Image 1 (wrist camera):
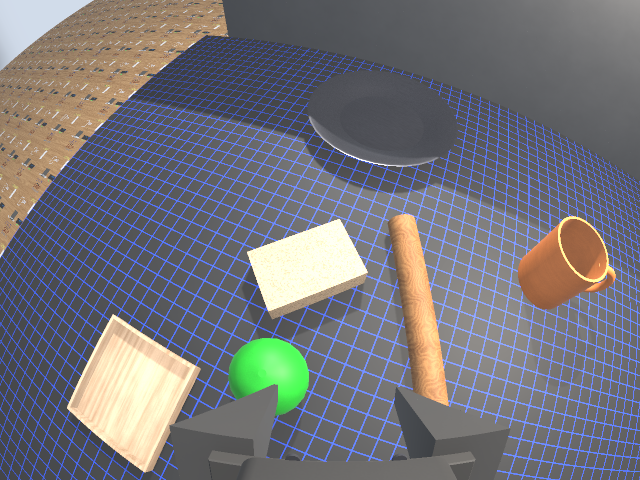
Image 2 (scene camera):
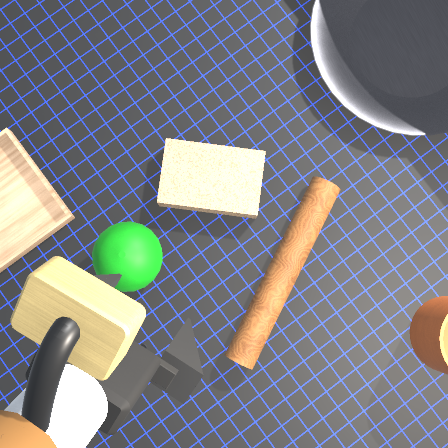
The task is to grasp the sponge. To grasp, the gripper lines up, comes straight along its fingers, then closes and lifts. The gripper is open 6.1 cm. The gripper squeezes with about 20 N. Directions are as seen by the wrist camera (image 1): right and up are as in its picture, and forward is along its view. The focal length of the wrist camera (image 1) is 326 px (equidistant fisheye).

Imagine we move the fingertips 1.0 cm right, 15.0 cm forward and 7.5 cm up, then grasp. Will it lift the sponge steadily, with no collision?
No.

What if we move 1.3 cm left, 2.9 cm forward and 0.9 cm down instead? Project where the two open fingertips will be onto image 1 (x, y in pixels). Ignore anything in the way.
[263, 384] and [363, 388]

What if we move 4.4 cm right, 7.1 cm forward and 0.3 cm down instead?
[351, 353] and [431, 352]

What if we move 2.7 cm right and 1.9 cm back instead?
[331, 411] and [455, 406]

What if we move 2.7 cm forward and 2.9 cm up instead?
[282, 326] and [387, 329]
